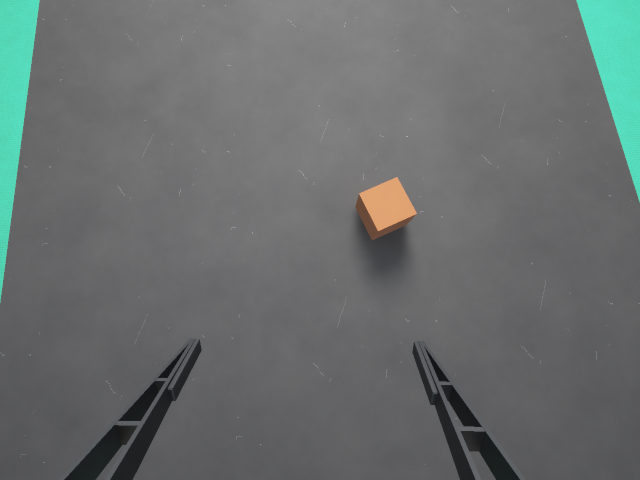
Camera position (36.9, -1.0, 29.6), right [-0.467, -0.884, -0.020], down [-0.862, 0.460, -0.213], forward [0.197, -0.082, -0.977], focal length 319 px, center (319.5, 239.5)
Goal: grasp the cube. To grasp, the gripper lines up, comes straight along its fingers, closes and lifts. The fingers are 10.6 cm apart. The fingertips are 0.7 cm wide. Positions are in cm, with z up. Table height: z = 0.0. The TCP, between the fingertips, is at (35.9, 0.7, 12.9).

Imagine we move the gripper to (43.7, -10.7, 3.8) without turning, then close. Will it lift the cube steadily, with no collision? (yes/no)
no

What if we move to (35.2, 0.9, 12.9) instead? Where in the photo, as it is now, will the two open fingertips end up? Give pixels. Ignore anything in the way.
(201, 358) and (415, 360)

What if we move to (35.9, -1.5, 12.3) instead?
(242, 323) and (445, 325)

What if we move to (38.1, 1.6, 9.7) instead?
(193, 312) and (367, 313)

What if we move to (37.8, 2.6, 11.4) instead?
(167, 325) and (358, 327)
